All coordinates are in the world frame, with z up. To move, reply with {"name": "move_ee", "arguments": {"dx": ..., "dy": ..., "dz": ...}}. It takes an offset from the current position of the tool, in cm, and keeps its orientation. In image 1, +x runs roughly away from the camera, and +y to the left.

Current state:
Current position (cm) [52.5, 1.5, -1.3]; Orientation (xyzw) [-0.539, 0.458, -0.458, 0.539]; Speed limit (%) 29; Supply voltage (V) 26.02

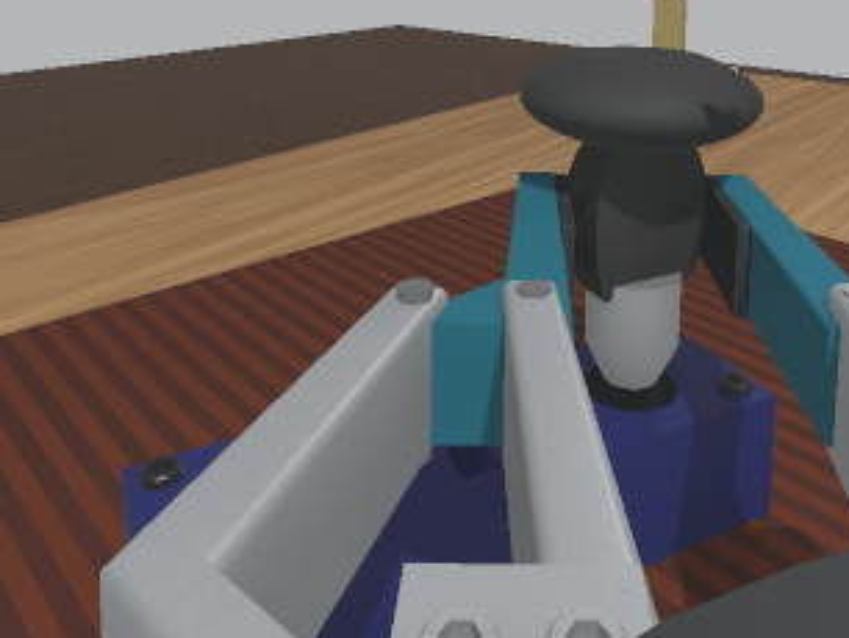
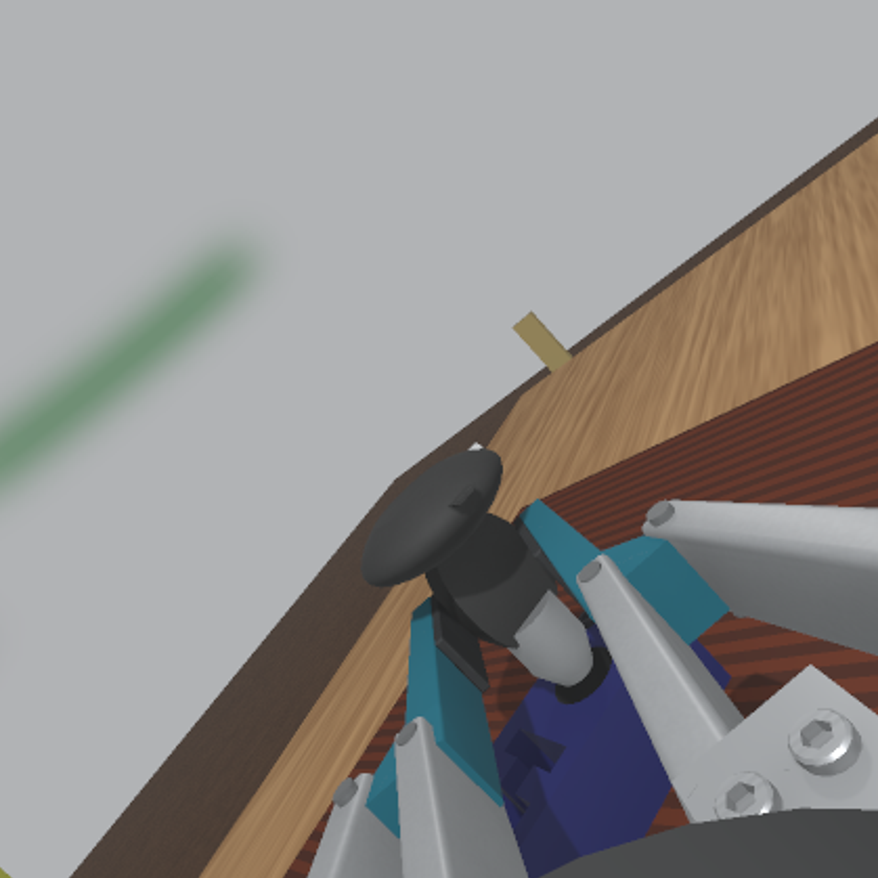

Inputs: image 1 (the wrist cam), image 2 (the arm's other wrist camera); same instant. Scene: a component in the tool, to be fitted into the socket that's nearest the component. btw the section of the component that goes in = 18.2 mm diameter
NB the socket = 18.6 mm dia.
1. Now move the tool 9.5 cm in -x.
{"name": "move_ee", "arguments": {"dx": -9.5, "dy": 0.0, "dz": 0.0}}
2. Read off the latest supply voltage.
26.02 V
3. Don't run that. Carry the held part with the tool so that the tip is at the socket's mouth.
{"name": "move_ee", "arguments": {"dx": 0.0, "dy": 0.0, "dz": -0.2}}
